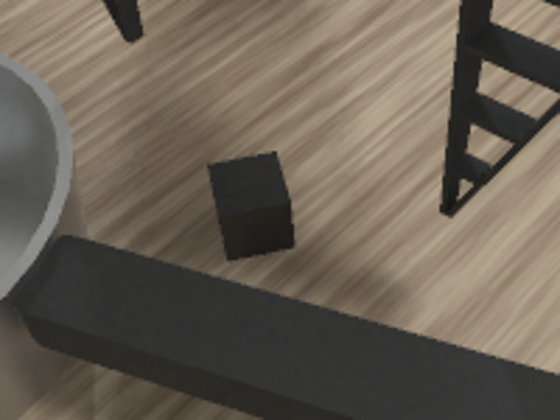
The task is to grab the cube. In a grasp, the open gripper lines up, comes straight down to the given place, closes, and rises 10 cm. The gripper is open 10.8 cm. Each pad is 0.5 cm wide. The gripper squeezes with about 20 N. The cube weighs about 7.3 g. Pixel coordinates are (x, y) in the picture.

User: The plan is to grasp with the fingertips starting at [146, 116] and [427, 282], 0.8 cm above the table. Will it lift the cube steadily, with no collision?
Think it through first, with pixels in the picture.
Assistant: Way in: clear.
The fingers overlap it by 1.2 cm from their tips.
They meet a corner or a slope.
That's too steep for friction to hold.
Answer: No.
